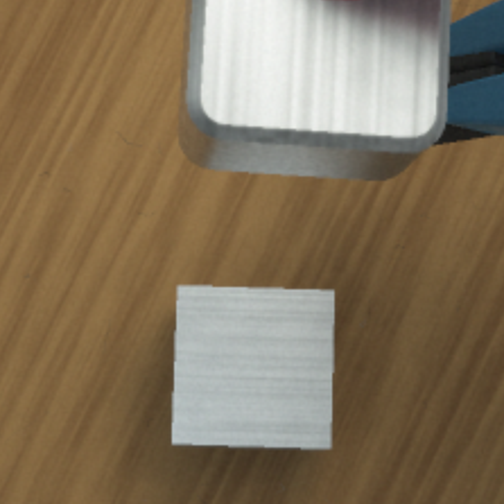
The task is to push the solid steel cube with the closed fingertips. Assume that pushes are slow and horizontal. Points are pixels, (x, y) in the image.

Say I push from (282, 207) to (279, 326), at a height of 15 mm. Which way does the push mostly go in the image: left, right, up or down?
down

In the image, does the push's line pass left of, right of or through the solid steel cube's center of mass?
Right of it

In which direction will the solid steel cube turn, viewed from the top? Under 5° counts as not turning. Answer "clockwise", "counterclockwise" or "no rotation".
clockwise
